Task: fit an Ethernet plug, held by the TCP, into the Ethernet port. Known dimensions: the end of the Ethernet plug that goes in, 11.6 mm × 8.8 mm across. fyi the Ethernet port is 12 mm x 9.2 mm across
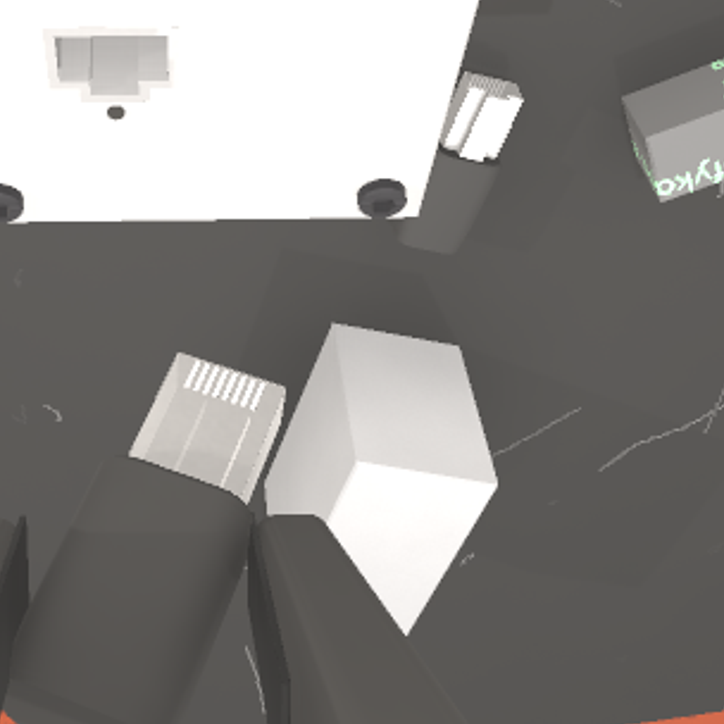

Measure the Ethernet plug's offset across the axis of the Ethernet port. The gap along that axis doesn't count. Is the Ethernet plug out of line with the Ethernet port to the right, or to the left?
right
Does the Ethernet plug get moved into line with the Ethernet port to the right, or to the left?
left
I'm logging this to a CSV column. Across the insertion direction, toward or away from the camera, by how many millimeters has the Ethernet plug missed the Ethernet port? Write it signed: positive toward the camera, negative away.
-13.0
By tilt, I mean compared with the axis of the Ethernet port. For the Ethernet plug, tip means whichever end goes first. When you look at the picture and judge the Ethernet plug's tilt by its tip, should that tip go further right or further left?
The tip should go further left.
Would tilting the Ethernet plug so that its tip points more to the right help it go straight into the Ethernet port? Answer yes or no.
no
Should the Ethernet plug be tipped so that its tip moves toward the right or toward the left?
Its tip should move toward the left.
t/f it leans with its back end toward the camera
true
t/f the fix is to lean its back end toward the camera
false
